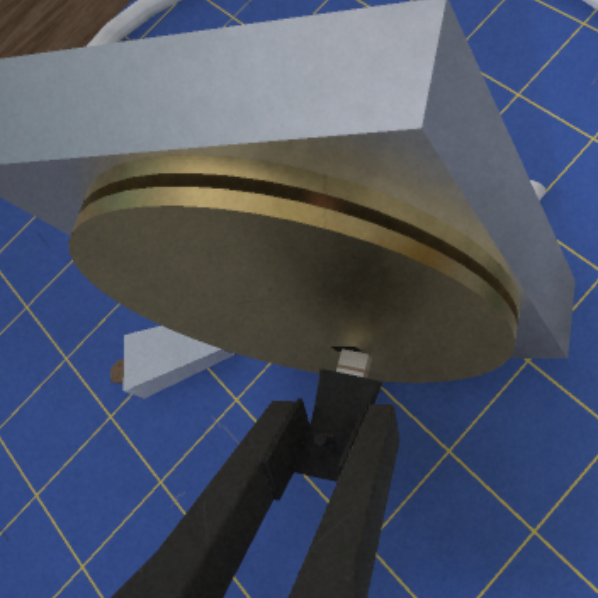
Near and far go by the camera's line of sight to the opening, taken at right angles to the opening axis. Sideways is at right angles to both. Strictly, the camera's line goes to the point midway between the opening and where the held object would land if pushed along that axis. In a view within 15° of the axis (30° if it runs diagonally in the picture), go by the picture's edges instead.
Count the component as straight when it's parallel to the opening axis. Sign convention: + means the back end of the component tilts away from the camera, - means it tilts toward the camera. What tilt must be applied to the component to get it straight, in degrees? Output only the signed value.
-9

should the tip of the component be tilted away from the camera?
yes

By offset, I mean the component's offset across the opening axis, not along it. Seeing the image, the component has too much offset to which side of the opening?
The right

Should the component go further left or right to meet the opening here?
left

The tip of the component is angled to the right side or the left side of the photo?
It is angled to the right side.

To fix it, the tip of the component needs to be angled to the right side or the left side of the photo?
It needs to be angled to the left side.

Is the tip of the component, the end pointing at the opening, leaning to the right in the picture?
Yes
